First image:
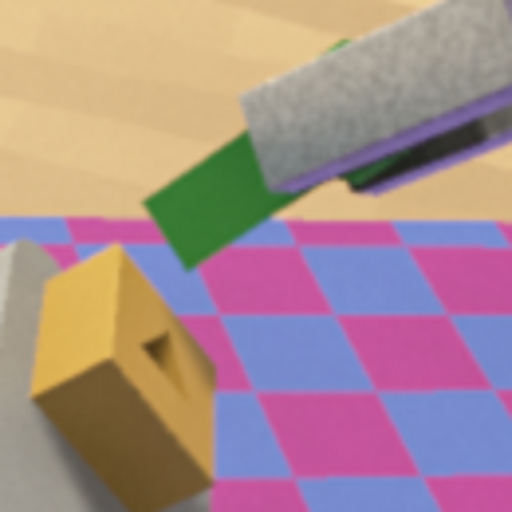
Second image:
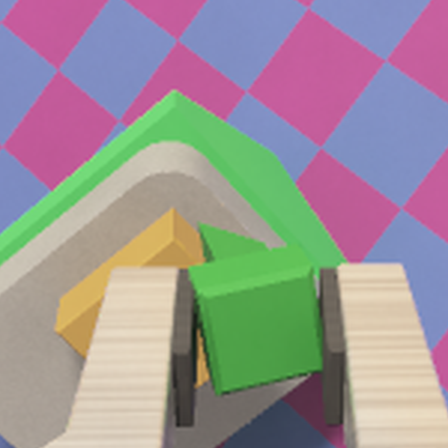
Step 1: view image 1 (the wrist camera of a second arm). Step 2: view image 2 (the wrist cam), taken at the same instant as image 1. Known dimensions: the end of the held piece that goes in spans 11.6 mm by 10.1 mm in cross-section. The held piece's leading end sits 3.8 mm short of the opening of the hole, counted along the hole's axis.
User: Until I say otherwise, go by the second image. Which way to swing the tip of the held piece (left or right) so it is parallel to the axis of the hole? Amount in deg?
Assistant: Right, 7 deg
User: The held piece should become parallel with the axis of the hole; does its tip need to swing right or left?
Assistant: Right
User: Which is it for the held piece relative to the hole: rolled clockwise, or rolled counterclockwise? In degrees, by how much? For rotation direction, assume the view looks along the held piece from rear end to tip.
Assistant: Clockwise, 32 deg
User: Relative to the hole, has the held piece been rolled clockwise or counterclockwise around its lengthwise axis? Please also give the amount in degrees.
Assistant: Clockwise, 32 deg
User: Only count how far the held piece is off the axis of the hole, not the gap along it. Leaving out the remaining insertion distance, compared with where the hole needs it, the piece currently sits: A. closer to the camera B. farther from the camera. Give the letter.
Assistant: A
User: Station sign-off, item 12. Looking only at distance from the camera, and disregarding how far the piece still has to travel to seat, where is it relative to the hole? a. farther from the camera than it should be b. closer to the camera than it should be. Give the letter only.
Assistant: b
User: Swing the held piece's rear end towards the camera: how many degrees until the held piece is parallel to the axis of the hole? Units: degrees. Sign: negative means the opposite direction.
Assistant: -7
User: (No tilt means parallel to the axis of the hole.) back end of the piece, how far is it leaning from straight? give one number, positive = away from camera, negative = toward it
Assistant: -7°
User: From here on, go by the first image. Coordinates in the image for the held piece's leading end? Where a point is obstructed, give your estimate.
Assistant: (168, 237)
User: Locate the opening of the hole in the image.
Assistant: (166, 361)
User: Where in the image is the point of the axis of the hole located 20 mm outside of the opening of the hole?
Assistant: (300, 293)
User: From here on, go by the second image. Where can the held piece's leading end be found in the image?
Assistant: (224, 251)
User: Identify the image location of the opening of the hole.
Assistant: (162, 333)
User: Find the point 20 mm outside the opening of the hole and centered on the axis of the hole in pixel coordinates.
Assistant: (162, 398)
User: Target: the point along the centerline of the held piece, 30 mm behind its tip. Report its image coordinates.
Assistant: (258, 320)
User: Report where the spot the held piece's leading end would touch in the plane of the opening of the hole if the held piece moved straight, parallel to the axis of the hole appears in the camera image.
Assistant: (222, 241)
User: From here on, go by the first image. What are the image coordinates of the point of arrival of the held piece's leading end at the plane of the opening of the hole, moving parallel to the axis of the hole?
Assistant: (145, 249)
